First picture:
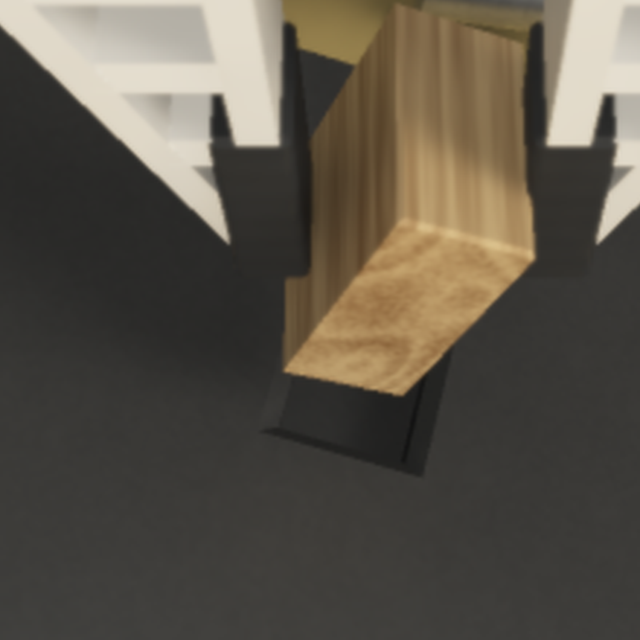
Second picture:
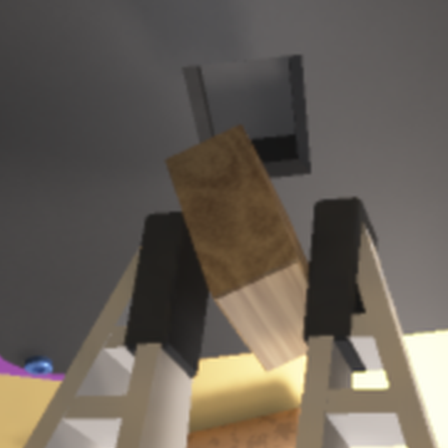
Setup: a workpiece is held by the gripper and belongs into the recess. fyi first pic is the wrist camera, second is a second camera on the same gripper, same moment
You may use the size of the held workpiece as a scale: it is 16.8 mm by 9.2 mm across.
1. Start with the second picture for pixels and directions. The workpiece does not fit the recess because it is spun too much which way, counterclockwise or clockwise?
counterclockwise
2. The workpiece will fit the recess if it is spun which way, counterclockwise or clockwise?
clockwise
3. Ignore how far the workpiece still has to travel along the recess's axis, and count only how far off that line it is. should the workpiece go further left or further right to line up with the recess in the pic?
further right
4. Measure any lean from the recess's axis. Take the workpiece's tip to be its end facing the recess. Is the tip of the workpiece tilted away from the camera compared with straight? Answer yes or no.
yes
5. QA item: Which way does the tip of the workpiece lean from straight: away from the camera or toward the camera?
The tip leans 6° away from the camera.
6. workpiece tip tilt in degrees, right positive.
-13
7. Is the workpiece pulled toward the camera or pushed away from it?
pushed
